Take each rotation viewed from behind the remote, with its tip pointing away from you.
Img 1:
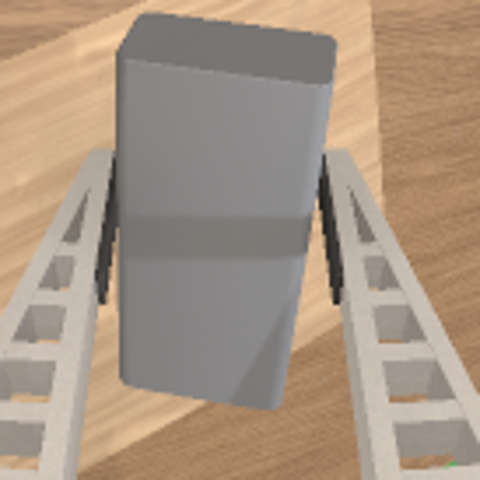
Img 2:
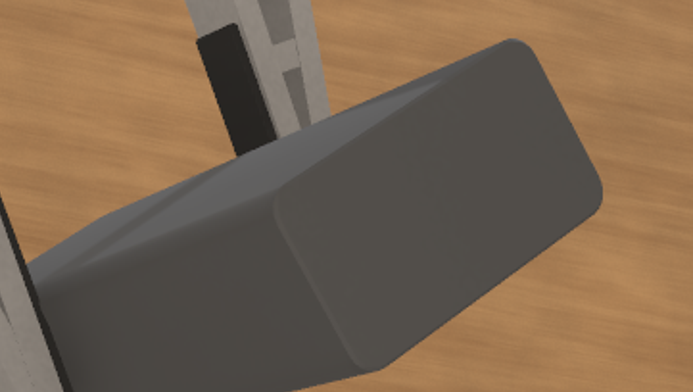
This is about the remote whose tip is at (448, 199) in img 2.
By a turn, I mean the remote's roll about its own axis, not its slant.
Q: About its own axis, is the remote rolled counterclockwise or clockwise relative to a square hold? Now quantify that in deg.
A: 9 degrees clockwise
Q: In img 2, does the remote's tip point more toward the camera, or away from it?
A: toward
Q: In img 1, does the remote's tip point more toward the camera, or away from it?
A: away
